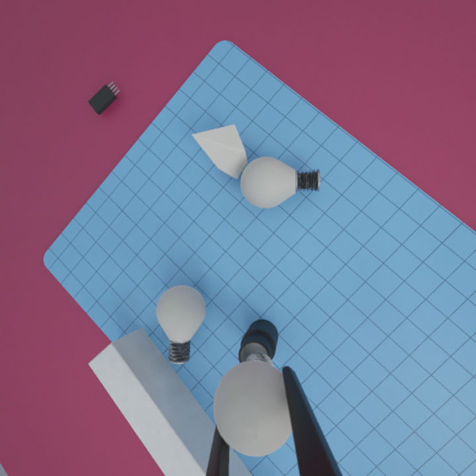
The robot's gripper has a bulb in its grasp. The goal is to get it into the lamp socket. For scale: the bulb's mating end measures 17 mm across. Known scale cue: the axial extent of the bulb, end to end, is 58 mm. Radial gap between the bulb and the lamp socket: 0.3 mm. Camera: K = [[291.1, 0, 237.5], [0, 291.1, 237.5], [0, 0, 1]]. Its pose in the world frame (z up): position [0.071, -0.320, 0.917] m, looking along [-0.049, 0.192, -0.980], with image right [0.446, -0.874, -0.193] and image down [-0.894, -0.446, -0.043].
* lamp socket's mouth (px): [254, 356]
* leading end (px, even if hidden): [259, 365]
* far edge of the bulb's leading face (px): [254, 376]
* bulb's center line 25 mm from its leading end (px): [256, 388]
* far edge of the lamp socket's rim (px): [249, 369]
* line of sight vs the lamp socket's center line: 21°
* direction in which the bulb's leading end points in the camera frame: [0.12, -0.04, 0.99]
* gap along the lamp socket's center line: 12 mm
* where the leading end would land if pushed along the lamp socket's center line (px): [261, 358]
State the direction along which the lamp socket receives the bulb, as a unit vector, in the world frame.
[0.00, 0.00, -1.00]
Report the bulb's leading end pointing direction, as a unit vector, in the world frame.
[0.04, 0.10, -0.99]
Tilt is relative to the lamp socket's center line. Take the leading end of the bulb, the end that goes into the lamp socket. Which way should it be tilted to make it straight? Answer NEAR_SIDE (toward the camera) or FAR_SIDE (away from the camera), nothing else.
FAR_SIDE
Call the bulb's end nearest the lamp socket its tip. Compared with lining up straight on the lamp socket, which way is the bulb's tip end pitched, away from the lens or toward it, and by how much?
Toward the lens, 3°
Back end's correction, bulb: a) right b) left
b
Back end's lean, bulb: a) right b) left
a
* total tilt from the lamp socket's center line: 6°
